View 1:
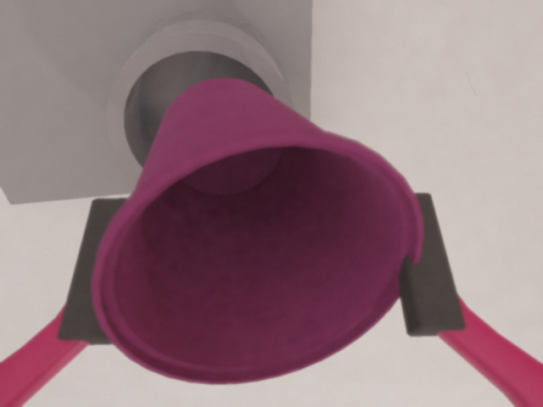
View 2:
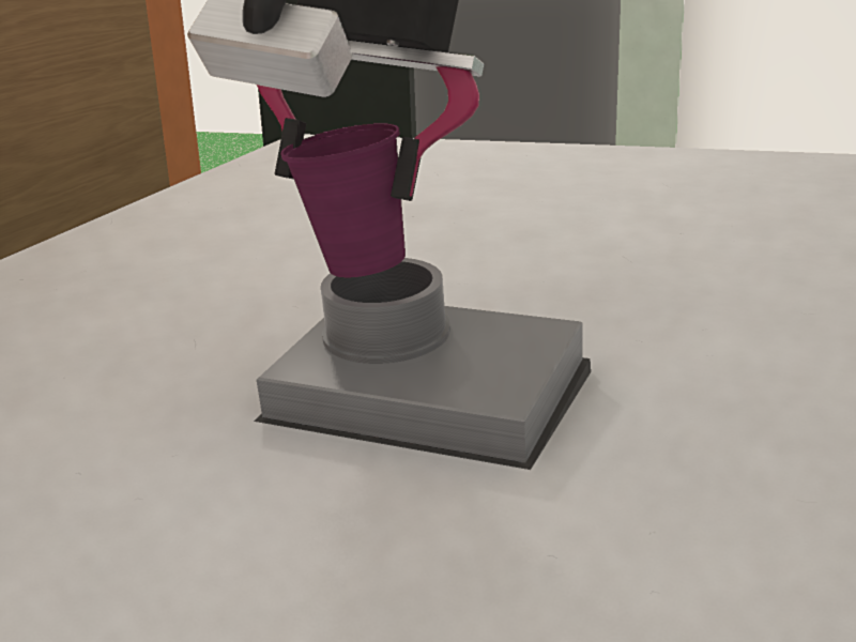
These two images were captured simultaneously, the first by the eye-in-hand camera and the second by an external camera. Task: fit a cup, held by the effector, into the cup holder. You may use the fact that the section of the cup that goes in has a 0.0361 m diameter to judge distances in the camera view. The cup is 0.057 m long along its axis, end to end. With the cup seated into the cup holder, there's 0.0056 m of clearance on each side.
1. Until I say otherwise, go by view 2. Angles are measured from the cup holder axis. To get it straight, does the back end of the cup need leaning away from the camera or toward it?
Toward the camera
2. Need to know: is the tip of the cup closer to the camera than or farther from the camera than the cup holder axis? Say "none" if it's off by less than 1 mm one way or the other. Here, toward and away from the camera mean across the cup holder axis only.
Farther
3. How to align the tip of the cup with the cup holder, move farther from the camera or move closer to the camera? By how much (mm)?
2.3 mm closer
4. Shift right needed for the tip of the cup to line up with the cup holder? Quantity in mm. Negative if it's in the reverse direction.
5.7
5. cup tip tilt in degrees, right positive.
7
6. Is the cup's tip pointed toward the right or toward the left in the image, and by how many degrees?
Toward the right, 7°
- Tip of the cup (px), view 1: [225, 142]
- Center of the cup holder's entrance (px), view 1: [205, 133]
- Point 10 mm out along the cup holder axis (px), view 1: [204, 147]
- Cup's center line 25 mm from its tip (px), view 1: [240, 186]
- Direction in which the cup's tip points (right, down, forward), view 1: [-0.25, -0.56, 0.79]
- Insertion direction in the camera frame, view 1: [-0.12, -0.57, 0.81]
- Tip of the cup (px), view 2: [367, 262]
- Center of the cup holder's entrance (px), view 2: [381, 281]
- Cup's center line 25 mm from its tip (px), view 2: [355, 210]
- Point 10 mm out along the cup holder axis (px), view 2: [379, 261]
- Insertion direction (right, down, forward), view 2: [0.07, 0.90, 0.44]
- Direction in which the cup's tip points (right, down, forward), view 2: [0.19, 0.91, 0.38]
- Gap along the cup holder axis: 9.1 mm
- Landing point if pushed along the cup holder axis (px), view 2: [369, 280]
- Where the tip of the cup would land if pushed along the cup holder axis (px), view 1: [225, 130]
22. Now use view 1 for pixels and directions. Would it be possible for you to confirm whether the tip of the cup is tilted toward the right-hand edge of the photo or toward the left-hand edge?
It is tilted toward the left-hand edge.
